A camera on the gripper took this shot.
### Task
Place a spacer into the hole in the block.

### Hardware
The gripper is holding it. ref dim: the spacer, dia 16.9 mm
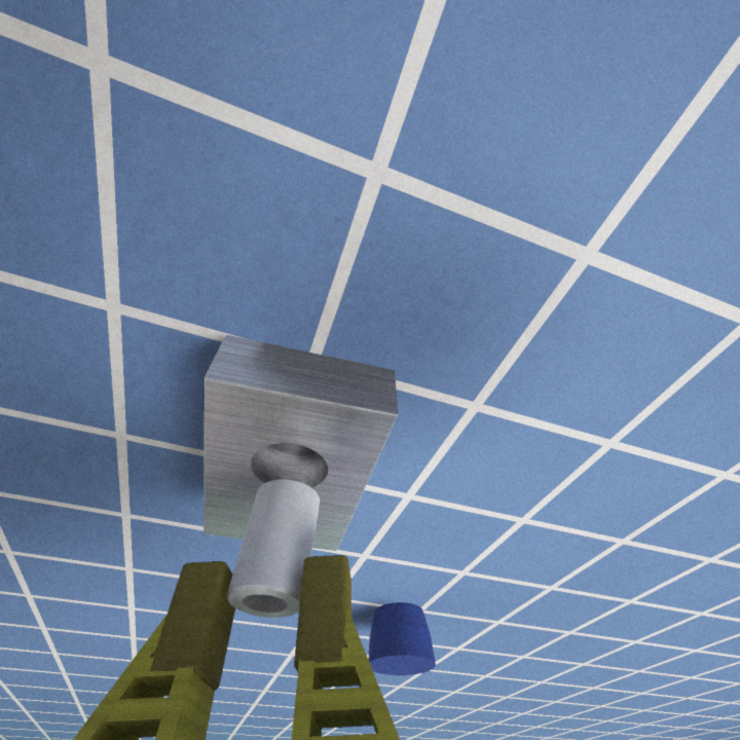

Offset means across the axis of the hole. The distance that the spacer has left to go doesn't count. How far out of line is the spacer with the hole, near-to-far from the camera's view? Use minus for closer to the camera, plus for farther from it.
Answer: +5 mm

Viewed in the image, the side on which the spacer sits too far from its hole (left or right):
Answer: Right

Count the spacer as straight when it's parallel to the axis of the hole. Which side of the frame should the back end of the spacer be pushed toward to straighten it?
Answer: Right

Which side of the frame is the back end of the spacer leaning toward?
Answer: Left
